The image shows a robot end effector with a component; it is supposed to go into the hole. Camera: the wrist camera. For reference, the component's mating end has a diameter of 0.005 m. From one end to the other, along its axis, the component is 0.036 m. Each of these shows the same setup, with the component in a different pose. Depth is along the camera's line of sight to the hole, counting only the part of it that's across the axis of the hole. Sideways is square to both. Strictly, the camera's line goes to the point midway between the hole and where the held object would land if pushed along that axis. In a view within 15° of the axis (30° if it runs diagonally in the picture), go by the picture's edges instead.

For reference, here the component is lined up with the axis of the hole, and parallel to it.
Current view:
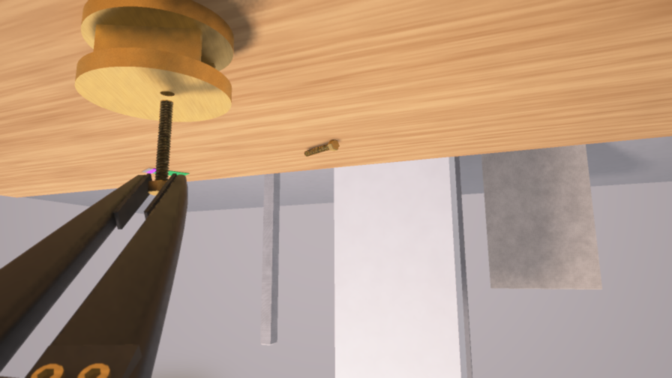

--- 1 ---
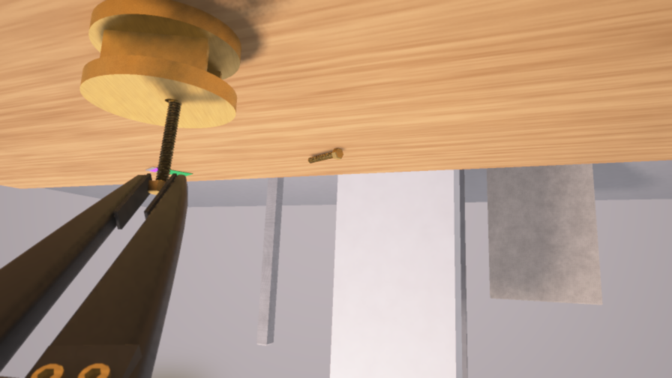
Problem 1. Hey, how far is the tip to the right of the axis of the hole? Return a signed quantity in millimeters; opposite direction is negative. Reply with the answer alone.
1

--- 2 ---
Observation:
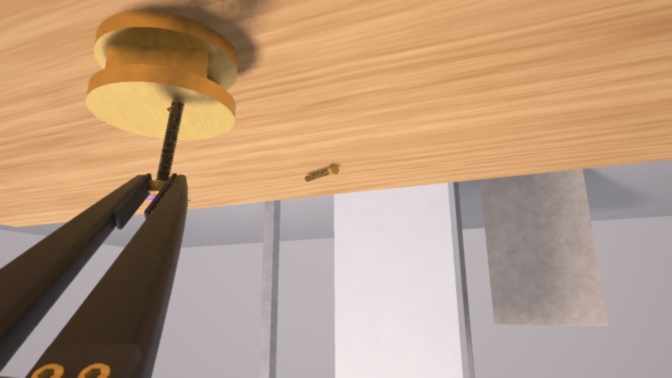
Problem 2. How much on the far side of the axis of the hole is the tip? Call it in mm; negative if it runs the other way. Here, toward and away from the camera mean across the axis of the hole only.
-9
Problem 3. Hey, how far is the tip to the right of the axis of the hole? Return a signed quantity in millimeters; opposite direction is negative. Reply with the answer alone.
1

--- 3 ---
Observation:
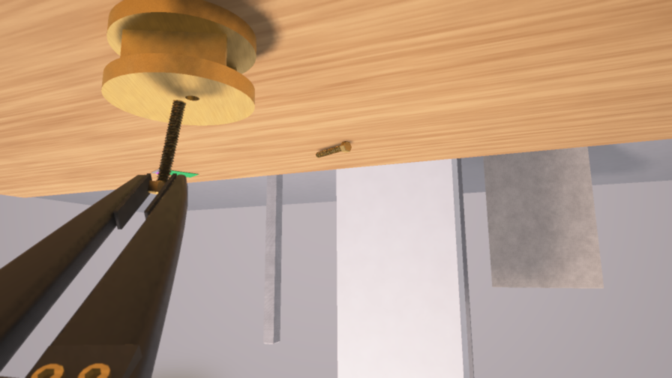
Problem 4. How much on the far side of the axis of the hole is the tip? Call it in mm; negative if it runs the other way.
-1
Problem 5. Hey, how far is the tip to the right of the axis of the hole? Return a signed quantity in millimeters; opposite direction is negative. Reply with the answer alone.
-4

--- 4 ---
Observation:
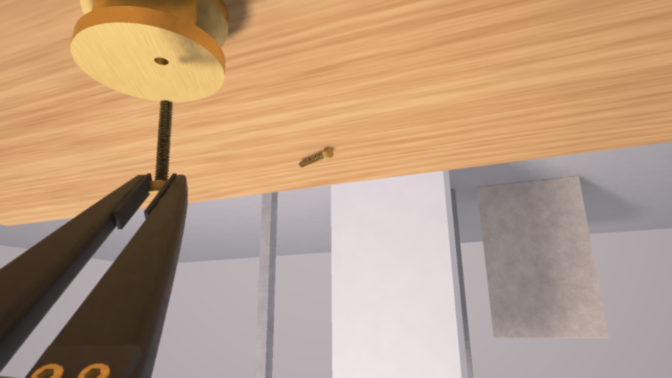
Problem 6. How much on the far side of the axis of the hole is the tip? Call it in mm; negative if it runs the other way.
0
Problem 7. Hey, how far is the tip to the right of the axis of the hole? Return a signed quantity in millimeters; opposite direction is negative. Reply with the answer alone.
4

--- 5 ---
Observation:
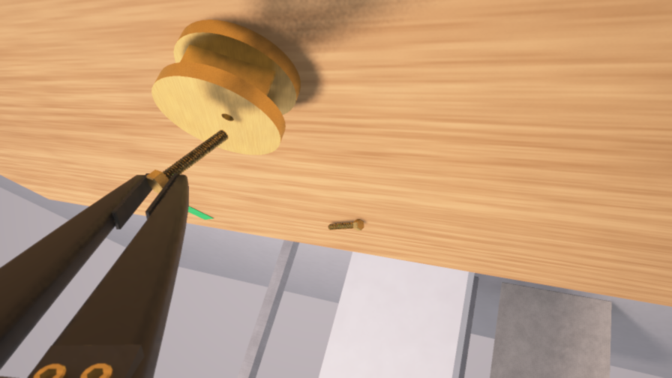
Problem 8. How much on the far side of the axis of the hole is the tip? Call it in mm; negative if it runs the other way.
0
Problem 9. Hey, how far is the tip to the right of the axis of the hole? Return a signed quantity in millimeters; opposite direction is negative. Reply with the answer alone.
2

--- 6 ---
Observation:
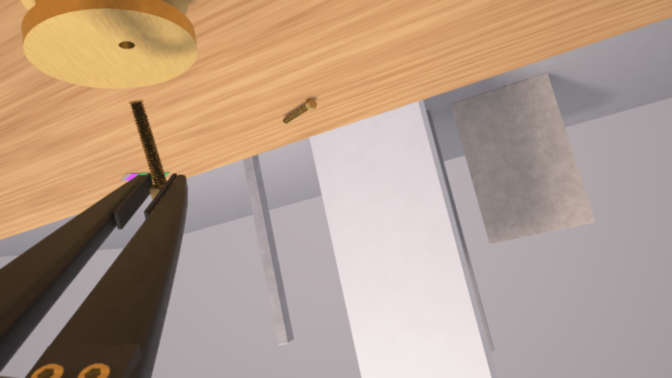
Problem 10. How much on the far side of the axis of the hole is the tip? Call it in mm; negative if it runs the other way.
0
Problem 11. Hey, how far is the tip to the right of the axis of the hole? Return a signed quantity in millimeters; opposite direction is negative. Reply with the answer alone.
0
